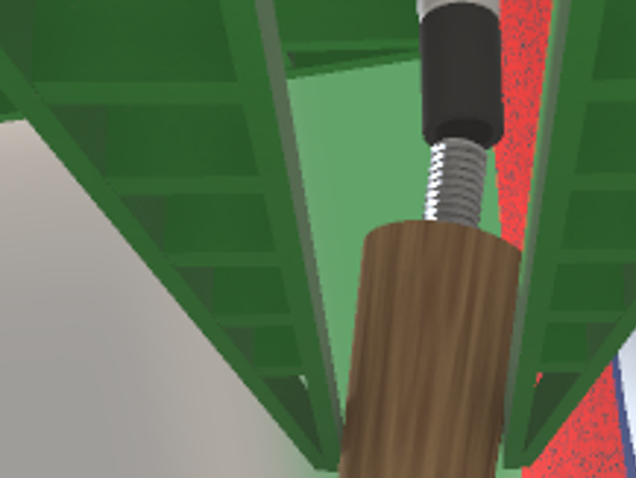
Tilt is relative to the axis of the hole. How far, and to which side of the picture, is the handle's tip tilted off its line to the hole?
10° to the right

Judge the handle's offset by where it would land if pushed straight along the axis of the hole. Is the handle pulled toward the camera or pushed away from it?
pulled

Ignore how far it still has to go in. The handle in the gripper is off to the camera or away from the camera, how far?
To the camera, 7.3 mm.
